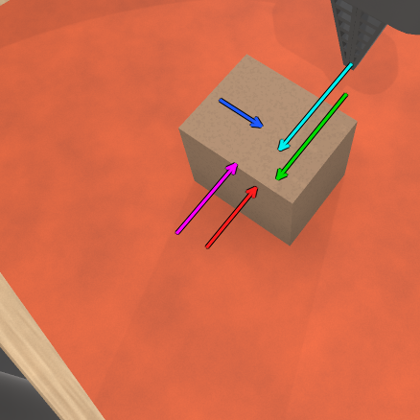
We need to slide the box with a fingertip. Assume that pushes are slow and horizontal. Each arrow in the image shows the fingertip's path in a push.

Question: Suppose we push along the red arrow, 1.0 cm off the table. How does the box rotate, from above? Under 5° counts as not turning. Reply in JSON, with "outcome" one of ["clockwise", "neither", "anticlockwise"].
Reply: {"outcome": "neither"}
